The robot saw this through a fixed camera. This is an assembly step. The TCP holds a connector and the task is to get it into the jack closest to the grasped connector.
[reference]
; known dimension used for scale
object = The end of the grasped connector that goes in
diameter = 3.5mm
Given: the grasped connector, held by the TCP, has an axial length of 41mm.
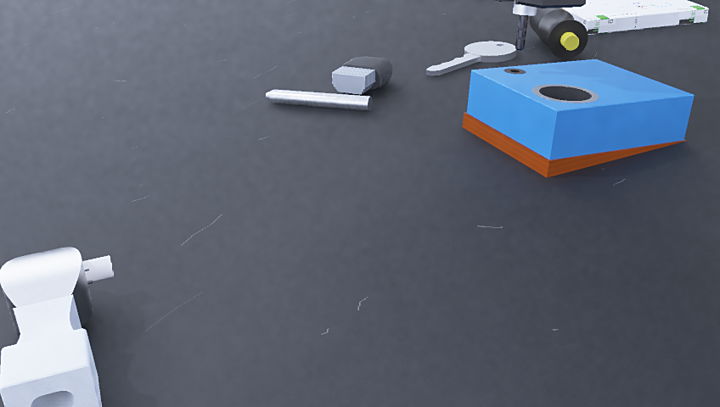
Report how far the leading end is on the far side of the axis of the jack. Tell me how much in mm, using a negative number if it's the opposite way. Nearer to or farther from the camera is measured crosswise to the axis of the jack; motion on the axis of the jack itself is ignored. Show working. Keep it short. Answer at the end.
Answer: Leading end at [519, 49], jack at [514, 71]
Gap along the axis ≈ 8.6 mm
Pushed straight in, it lands at [516, 70]
Its miss has a component of 0.7 px to the far side
Scale that way ≈ 0.62 px/mm
Offset = 0.7 / 0.62 = 1.1 mm
Answer: 1.1
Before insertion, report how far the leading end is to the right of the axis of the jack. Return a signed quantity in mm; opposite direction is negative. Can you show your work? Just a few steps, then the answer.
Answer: Leading end at [519, 49], jack at [514, 71]
Gap along the axis ≈ 8.6 mm
Pushed straight in, it lands at [516, 70]
Its miss has a component of 1.7 px right
Scale that way ≈ 2.53 px/mm
Offset = 1.7 / 2.53 = 0.7 mm
Answer: 0.7
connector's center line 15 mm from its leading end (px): [524, 11]
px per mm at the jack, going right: 2.5
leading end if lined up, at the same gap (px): [517, 50]
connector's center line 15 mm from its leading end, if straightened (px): [524, 11]
